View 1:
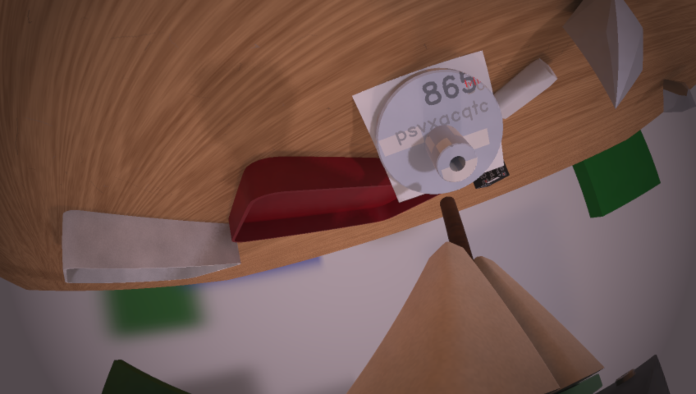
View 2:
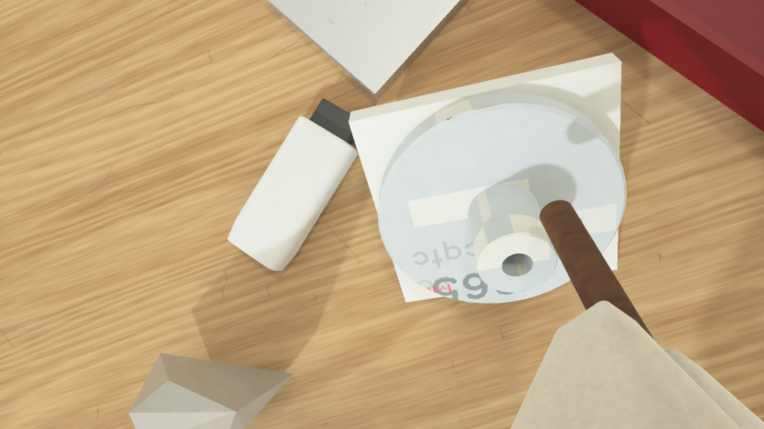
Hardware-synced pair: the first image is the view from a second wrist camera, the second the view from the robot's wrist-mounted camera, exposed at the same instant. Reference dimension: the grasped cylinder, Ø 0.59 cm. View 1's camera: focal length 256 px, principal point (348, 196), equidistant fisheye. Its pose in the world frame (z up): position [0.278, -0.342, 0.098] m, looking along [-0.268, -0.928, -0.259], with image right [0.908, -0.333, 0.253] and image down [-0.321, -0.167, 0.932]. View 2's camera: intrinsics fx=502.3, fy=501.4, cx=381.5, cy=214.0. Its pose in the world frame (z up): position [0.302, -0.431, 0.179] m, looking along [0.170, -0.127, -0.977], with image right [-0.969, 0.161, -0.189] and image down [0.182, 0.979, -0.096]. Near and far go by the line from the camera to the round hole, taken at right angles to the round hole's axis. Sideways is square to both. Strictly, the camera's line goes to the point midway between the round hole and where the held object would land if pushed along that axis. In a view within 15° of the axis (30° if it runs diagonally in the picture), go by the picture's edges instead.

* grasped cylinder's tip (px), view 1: (447, 202)
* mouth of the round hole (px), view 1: (457, 163)
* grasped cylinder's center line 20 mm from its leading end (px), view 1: (458, 240)
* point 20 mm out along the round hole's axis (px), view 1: (478, 197)
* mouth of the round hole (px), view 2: (517, 265)
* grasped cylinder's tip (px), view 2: (556, 213)
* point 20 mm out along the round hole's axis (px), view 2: (539, 345)
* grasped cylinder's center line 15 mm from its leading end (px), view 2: (589, 272)
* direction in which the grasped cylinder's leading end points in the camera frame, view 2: [-0.06, -0.60, 0.80]
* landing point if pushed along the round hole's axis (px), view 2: (552, 205)
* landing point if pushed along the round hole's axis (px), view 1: (445, 198)
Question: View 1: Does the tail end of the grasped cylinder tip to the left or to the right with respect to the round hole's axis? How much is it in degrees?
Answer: left, 4°
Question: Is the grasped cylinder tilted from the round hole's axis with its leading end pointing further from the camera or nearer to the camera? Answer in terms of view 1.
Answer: further
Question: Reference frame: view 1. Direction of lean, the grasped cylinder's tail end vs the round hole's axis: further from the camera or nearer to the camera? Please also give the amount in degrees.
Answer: nearer, 3°
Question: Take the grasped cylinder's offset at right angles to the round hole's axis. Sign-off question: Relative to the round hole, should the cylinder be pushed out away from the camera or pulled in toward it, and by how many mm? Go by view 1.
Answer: In toward the camera, 11 mm
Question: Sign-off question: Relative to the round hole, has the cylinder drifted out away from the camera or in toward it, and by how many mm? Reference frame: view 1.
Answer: Out away from the camera, 11 mm
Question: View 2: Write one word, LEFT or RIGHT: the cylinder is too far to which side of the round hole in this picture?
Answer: RIGHT
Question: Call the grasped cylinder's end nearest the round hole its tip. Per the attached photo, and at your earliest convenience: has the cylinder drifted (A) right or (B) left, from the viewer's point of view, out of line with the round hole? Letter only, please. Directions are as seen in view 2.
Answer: A
